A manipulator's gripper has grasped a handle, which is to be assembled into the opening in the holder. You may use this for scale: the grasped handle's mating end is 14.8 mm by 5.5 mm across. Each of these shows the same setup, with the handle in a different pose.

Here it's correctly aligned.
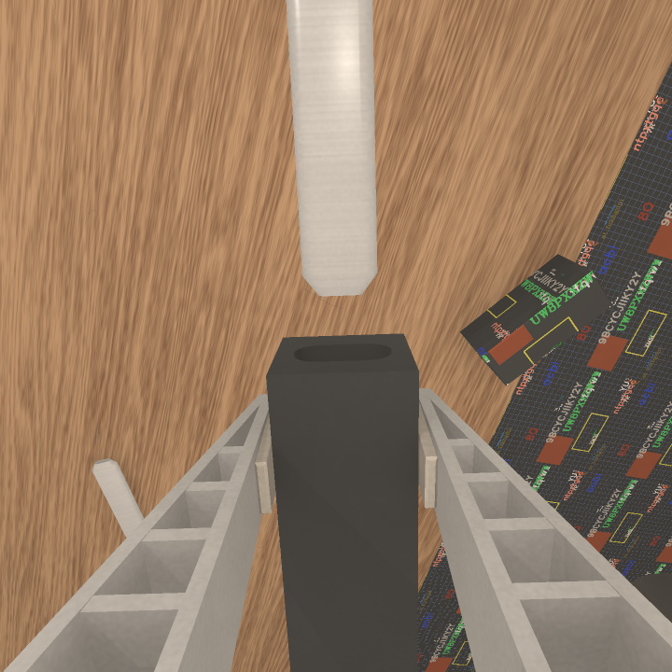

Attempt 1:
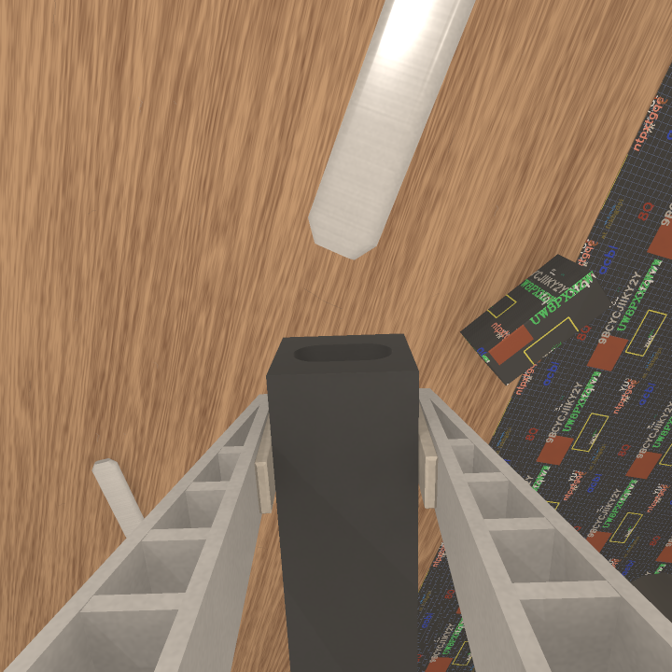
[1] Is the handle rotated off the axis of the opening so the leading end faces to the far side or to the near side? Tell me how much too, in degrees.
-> far side, 2°
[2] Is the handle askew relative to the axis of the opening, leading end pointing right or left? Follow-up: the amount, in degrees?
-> left, 23°
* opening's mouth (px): [342, 352]

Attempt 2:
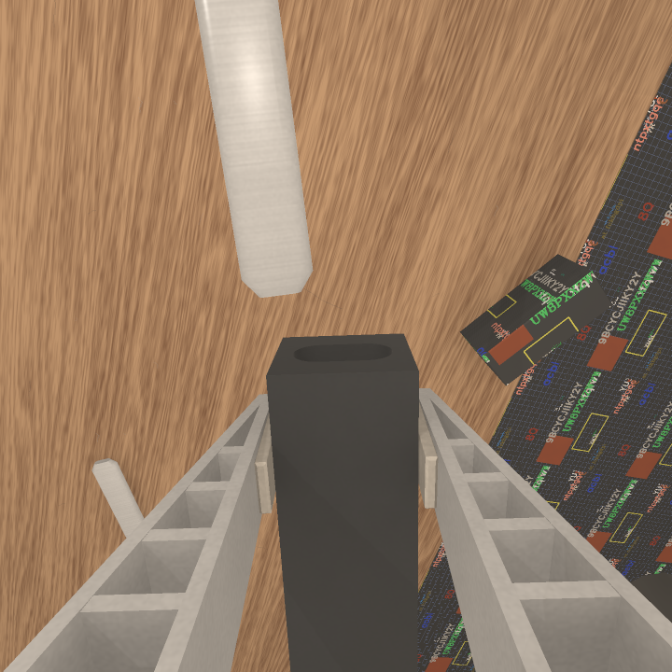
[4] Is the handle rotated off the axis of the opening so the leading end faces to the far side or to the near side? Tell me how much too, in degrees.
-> near side, 1°
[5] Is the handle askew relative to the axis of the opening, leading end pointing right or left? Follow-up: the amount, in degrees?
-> right, 4°
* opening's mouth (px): [342, 352]

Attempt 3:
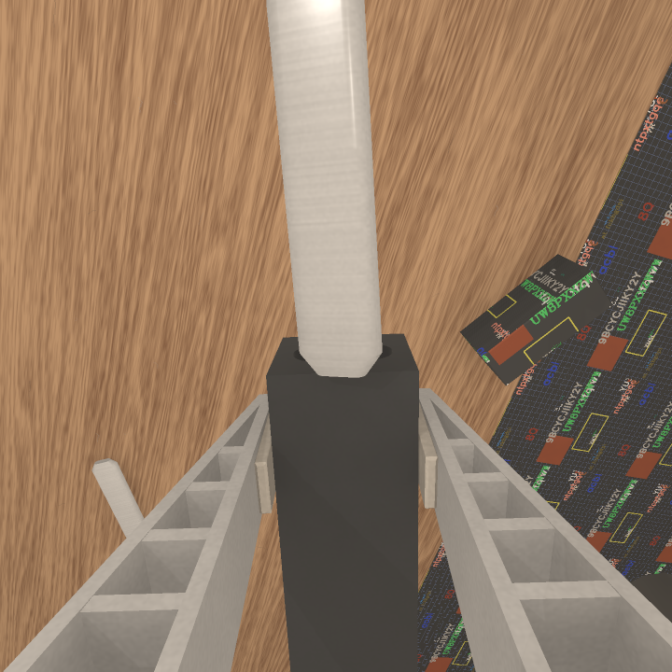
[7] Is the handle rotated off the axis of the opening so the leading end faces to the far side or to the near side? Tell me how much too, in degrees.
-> near side, 1°
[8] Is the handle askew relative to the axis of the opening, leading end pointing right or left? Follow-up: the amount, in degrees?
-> right, 2°
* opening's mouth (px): [342, 352]
